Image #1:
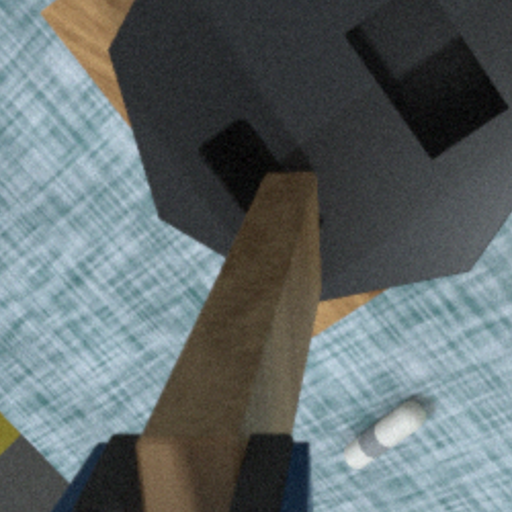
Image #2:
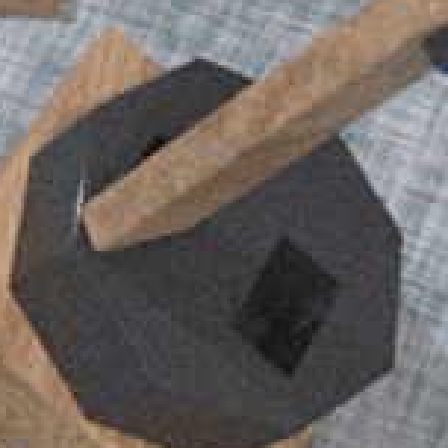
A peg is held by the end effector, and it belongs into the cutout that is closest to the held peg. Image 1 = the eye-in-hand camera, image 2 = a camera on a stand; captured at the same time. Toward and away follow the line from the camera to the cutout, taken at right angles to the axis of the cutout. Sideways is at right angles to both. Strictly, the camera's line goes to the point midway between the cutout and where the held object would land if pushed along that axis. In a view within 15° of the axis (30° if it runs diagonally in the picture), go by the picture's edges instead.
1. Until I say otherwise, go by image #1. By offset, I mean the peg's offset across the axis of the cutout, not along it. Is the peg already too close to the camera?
No
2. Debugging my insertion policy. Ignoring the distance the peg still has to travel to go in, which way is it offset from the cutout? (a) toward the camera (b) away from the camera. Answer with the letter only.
b
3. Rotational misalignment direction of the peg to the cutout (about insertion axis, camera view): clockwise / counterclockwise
clockwise
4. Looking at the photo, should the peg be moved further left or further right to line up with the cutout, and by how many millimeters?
Further left, 10.9 mm
